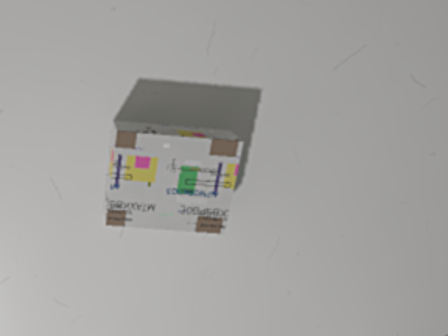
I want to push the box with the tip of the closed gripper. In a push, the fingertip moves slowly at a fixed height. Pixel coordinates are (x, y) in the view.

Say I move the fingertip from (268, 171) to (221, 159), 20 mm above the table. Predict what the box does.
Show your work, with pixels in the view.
In the view, it goes mostly left.
The center of mass is at (168, 177). Projected to the push's height, it's at (171, 181).
The push's line passes above the center of mass.
Pushing left, above the center of mass, turns it counterclockwise.
Answer: It slides, and turns counterclockwise by about 10° (seen from above).
